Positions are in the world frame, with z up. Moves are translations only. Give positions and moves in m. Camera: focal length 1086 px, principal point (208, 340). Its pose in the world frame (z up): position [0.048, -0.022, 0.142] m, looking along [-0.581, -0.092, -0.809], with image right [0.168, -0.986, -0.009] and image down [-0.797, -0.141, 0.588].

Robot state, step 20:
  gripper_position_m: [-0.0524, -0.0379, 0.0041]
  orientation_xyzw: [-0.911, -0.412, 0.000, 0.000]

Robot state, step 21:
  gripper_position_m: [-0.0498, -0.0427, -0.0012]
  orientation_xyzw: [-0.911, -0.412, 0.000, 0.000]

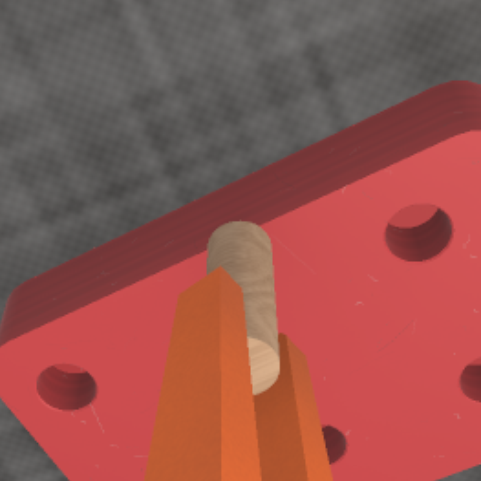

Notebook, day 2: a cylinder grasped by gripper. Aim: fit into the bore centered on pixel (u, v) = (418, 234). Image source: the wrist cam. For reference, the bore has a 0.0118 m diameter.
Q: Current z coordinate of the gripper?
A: -0.0012 m
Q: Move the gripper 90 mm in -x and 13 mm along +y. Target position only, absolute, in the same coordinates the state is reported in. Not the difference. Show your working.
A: Now at [-0.0498, -0.0427, -0.0012]
Move by [-0.0900, 0.0130, 0.0000]
x: -0.0498 - 0.0900 = -0.1398
y: -0.0427 + 0.0130 = -0.0297
z: -0.0012 + 0.0000 = -0.0012
So: [-0.1398, -0.0297, -0.0012]
